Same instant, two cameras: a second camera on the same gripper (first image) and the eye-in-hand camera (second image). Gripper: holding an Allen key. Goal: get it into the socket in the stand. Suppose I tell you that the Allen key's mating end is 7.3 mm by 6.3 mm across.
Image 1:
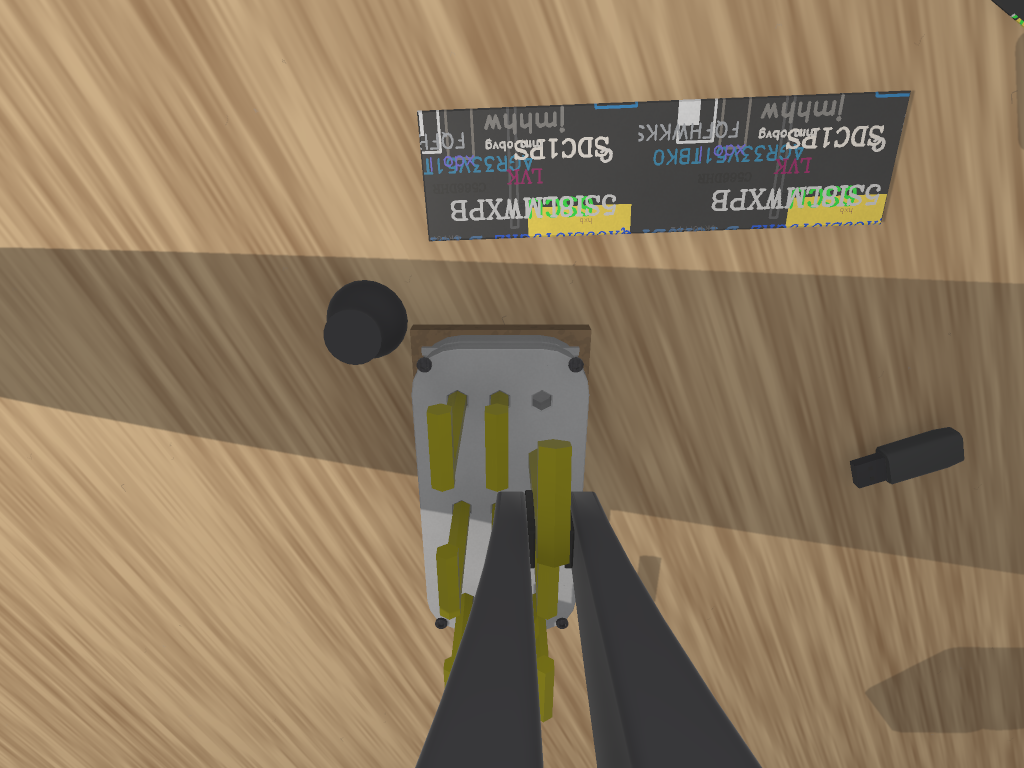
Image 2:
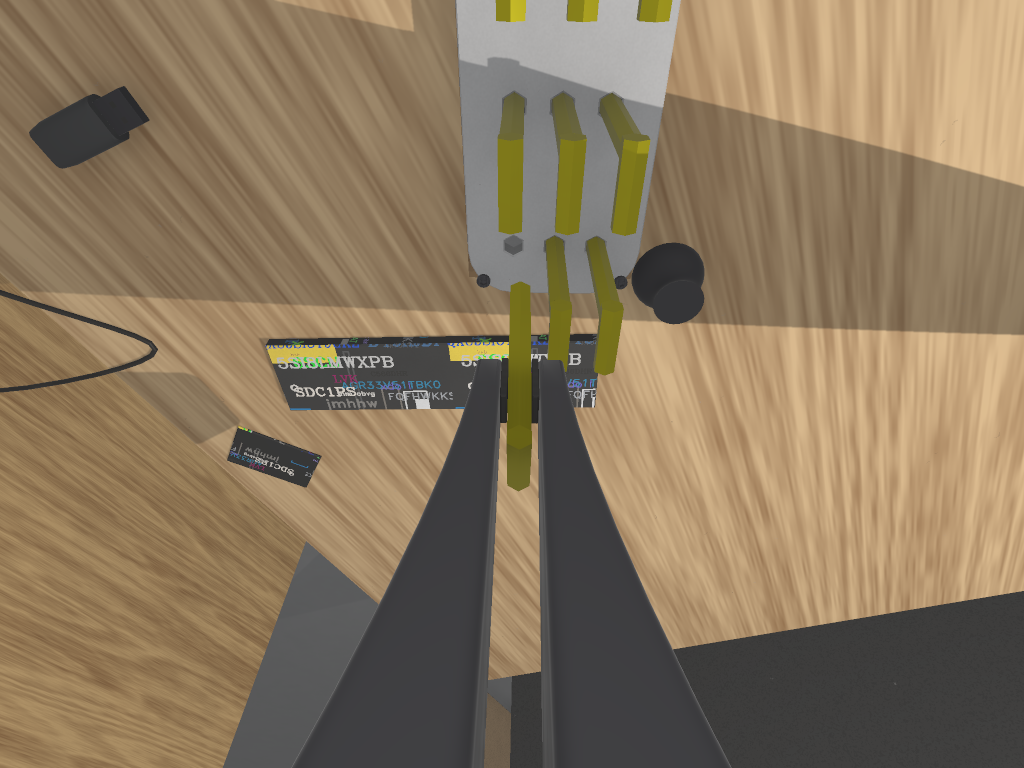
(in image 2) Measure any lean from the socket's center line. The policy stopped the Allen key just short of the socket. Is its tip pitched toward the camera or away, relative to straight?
Its tip is pitched toward the camera.
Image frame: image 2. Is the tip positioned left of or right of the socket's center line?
right
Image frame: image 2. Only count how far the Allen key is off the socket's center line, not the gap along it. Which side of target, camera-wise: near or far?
Near.
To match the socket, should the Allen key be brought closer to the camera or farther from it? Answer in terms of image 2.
Farther
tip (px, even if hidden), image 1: [538, 458]
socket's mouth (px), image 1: [541, 401]
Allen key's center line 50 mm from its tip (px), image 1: [550, 527]
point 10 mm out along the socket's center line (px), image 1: [543, 413]
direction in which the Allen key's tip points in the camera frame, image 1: [0.01, -0.16, 0.99]
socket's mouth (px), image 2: [513, 245]
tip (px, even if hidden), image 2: [520, 288]
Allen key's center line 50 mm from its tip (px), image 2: [519, 421]
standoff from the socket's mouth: 36.2 mm
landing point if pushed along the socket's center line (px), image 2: [521, 240]
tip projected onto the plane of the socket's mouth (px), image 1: [533, 407]
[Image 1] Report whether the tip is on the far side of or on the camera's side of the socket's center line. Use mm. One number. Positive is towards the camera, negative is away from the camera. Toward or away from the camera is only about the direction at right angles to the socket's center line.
-1.9
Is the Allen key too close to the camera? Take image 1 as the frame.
No.
